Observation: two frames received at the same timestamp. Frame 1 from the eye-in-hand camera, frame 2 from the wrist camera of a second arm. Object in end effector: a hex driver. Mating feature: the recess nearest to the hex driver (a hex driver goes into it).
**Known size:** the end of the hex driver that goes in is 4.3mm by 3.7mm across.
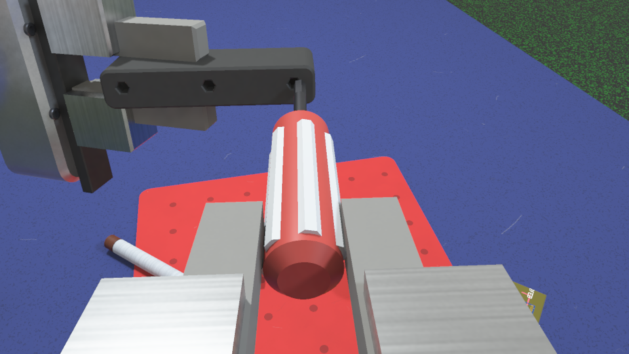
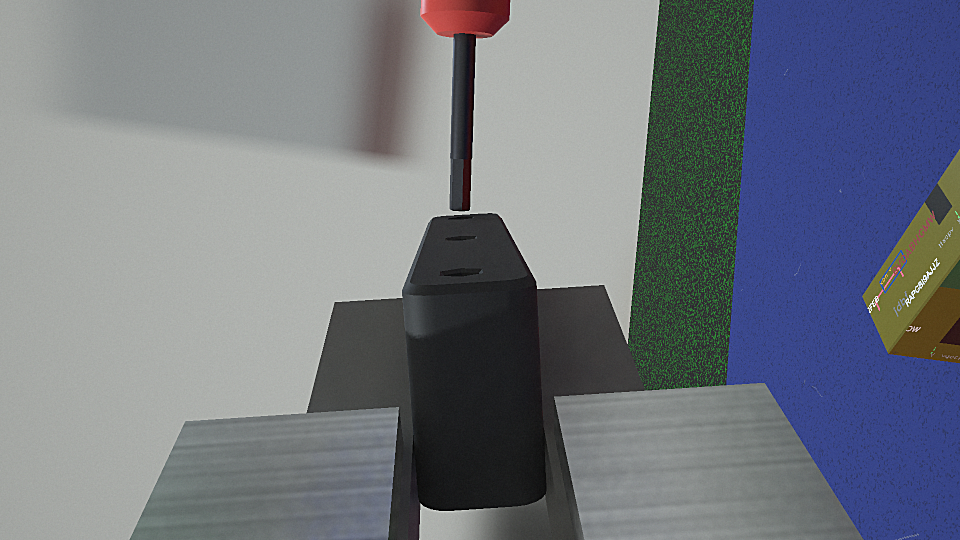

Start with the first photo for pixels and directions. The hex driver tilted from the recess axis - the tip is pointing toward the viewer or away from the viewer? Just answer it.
toward

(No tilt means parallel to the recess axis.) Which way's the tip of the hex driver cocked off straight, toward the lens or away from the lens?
Toward

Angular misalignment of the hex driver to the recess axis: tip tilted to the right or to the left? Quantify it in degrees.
0.3° right

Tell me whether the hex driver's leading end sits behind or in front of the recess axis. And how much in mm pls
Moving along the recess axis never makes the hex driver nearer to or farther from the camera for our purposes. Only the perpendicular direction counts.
0 mm

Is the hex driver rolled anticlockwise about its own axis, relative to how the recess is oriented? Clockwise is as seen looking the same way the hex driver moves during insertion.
yes

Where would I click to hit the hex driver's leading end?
[299, 84]

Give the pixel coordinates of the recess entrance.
[294, 83]

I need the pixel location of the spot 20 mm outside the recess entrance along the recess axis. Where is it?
[294, 104]

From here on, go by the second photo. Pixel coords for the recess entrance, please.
[460, 218]

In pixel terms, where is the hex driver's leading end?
[459, 210]

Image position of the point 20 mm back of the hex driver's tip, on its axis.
[462, 106]

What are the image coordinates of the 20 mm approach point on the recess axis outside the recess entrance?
[454, 112]

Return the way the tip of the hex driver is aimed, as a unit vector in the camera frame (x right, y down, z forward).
[-0.03, 0.98, 0.17]

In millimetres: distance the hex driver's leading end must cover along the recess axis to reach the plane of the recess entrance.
1 mm

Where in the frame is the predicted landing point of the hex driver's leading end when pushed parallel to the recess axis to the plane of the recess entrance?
[460, 217]

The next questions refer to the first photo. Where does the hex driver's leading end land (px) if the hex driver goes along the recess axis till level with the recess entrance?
[299, 83]
